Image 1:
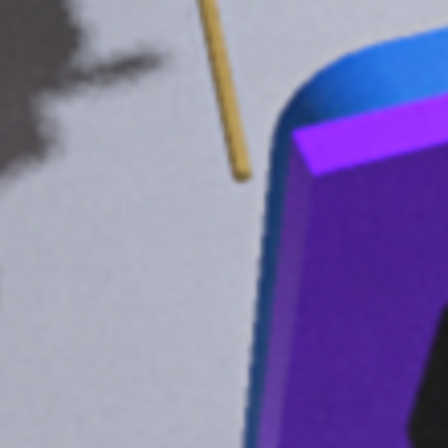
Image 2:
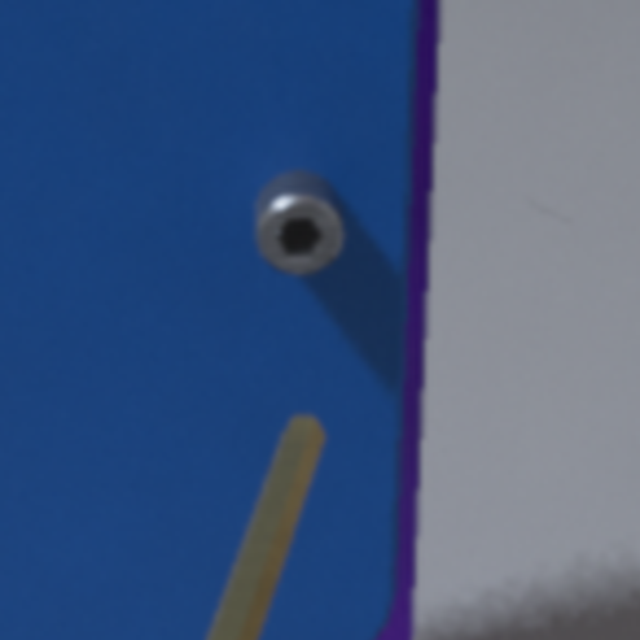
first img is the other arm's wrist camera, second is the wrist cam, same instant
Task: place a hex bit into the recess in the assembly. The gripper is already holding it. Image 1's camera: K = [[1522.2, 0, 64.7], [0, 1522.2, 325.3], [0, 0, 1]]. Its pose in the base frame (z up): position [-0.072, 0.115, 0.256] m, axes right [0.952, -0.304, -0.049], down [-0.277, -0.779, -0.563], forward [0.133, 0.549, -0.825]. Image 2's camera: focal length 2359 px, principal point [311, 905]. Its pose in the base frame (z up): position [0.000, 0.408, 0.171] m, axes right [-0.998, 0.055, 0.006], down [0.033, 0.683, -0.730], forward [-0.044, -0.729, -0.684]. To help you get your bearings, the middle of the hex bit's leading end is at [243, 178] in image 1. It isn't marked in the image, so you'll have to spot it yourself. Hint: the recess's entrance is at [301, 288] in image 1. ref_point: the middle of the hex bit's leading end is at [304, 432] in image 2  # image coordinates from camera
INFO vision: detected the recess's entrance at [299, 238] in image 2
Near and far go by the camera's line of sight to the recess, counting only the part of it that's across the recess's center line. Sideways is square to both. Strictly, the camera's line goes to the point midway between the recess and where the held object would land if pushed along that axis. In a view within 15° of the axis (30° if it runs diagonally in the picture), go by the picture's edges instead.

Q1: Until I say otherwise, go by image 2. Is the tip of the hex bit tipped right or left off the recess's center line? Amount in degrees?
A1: Right, 8°
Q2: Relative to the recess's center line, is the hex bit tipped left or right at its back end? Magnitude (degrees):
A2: Left, 8°
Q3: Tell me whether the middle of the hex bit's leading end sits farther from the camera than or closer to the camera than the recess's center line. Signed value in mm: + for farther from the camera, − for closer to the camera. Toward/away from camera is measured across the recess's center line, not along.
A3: 3.5
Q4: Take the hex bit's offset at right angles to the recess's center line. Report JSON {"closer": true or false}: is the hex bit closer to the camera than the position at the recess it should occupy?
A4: {"closer": false}
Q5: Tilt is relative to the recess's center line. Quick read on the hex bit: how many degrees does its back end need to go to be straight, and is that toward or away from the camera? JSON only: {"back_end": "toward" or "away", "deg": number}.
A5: {"back_end": "away", "deg": 9}
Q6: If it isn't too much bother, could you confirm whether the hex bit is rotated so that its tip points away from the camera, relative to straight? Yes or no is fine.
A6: Yes
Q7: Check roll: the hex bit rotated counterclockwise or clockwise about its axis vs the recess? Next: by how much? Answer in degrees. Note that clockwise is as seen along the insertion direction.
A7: Unclear from this view: probably between 13° clockwise and 16° counterclockwise. I'd look again from closer, or from another side.
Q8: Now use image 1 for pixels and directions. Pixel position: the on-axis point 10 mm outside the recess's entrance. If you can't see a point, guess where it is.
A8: [277, 235]
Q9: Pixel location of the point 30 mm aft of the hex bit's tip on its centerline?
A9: [210, 20]
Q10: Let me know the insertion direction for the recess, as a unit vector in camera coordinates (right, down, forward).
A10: [0.27, 0.79, -0.55]
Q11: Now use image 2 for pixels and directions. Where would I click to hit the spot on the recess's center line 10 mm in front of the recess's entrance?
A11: [302, 297]
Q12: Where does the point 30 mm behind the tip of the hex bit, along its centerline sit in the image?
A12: [243, 609]
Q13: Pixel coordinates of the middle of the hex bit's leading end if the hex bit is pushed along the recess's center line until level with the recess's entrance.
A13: [299, 276]
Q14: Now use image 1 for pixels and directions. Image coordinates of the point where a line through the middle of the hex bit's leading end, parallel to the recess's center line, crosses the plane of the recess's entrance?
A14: [300, 302]
